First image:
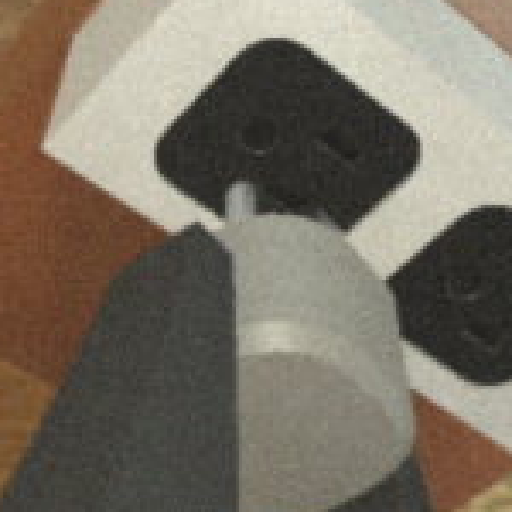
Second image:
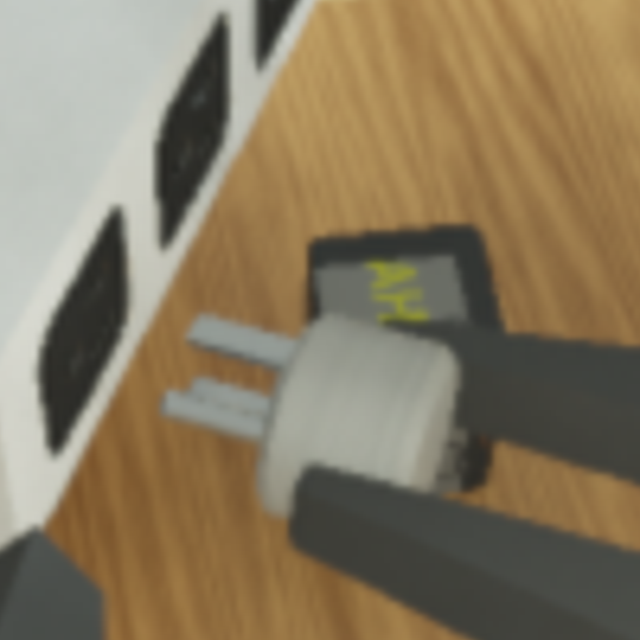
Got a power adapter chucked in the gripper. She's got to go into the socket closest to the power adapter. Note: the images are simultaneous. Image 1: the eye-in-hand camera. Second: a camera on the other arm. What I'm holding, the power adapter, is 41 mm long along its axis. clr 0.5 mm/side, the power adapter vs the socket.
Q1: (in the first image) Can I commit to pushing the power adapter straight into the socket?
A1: No. Turn the power adapter 12.3 degrees counterclockwise, as seen from its tail end. Shift the power adapter 3.0 mm right. Then guide it straight in.

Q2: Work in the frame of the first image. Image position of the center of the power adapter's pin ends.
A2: (269, 221)

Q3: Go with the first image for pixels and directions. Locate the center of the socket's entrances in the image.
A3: (287, 156)

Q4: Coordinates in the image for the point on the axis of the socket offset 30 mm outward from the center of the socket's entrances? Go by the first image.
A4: (293, 283)

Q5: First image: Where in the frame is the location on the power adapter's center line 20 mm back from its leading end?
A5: (272, 315)

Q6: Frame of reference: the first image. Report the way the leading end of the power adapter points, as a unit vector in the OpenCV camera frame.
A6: [-0.02, -0.56, 0.83]

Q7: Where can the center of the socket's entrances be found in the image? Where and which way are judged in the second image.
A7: (86, 333)

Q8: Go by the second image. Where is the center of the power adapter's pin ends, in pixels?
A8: (178, 380)

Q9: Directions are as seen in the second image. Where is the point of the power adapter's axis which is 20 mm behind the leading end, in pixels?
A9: (300, 414)

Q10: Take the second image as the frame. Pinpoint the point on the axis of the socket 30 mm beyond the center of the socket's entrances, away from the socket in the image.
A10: (267, 385)

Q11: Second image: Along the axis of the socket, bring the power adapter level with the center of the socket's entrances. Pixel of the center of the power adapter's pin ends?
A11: (82, 351)

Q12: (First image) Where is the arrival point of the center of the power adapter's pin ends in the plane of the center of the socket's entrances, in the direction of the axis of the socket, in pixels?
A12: (268, 158)
